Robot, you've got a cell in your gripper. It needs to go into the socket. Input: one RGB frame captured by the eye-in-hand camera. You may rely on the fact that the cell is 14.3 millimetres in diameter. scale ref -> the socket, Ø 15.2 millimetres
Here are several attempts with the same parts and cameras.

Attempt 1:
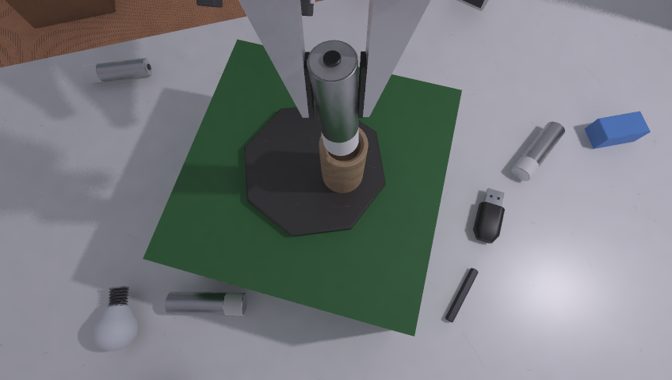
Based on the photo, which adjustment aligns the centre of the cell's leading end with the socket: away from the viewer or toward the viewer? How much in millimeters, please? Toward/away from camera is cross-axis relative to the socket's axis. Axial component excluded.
Away, 3.7 mm
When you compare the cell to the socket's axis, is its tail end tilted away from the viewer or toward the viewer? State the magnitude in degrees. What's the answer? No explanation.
0°

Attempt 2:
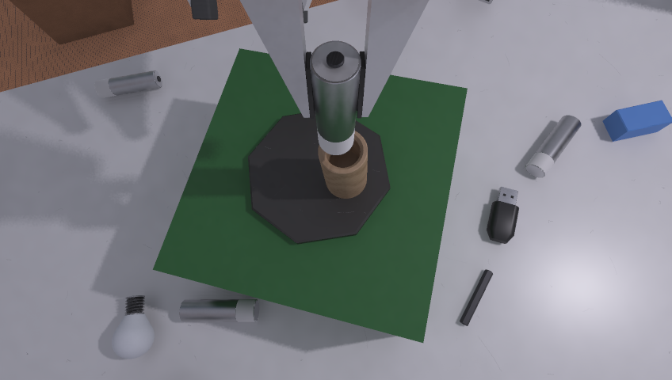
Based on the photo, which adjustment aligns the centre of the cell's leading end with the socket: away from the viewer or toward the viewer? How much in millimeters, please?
Toward, 0.3 mm
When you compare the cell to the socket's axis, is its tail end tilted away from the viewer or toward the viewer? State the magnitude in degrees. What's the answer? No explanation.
Toward, 1°

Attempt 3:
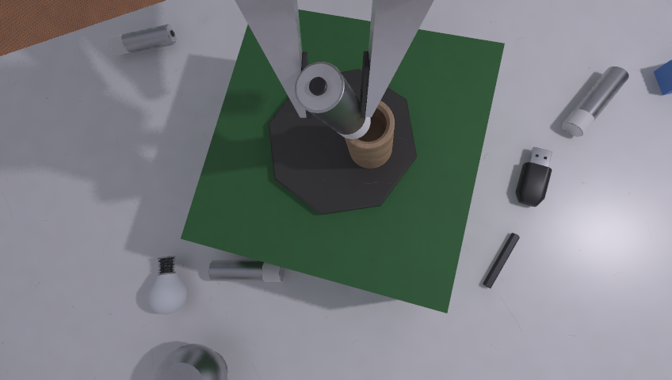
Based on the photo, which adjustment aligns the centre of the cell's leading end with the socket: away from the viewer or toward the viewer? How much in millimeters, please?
Toward, 1.0 mm
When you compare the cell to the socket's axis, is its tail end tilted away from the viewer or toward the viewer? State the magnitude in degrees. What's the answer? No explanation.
Toward, 7°
